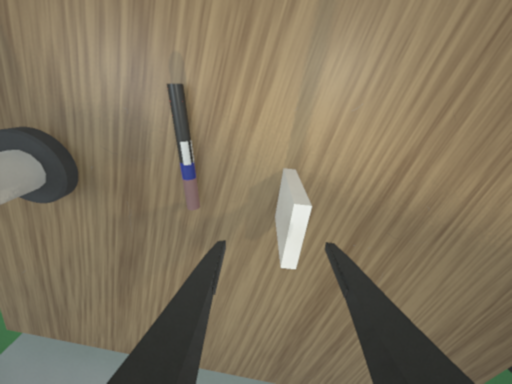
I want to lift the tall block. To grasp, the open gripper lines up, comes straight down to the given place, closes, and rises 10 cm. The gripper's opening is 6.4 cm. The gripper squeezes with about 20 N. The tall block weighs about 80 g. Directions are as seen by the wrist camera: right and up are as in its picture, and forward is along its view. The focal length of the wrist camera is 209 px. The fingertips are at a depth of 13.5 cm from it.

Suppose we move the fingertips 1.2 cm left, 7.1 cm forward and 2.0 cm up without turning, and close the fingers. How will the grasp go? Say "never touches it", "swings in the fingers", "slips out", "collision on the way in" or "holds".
collision on the way in
